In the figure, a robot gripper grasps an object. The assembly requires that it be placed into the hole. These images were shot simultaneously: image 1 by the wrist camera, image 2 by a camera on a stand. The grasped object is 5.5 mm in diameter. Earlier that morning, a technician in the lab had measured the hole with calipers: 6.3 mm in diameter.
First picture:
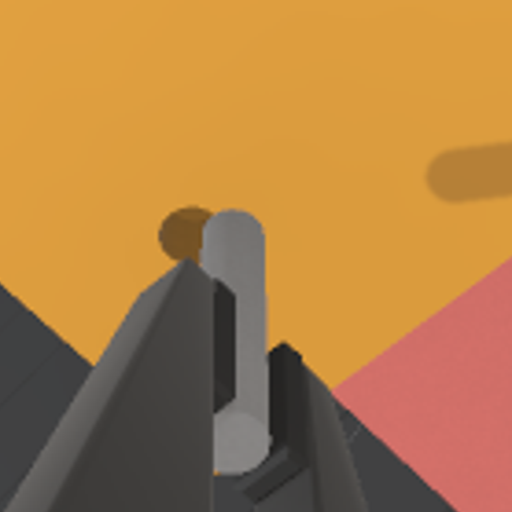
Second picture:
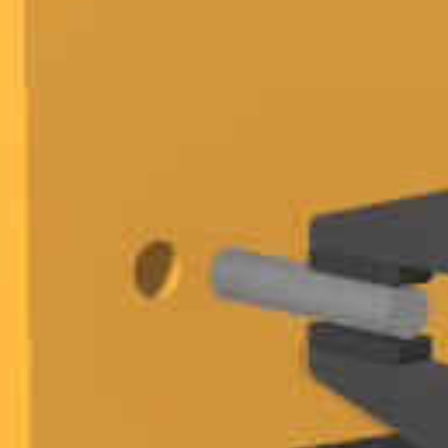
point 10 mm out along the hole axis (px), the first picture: (189, 294)
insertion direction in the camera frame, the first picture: [0.02, -0.39, 0.92]
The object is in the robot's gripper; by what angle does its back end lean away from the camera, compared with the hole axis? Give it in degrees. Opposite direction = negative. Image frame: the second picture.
0
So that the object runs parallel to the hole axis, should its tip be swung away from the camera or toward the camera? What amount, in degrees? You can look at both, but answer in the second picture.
0 degrees
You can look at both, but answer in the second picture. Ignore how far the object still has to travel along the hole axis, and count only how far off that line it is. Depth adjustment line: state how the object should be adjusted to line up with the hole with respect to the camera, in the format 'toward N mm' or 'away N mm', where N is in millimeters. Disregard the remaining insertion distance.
toward 4.9 mm
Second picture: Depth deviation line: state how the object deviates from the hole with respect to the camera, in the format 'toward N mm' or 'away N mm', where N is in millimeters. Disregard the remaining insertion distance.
away 4.9 mm
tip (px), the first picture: (233, 236)
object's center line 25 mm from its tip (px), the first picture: (231, 405)
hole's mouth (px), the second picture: (157, 270)
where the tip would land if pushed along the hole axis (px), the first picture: (233, 204)
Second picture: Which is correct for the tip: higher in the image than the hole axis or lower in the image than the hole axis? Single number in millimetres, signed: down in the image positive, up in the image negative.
-1.2
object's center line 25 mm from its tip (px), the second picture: (379, 305)
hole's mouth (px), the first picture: (192, 236)
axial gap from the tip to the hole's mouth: 5.8 mm
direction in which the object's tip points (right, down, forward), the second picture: [-0.62, -0.23, 0.75]
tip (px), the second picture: (228, 273)
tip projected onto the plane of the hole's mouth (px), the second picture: (195, 266)
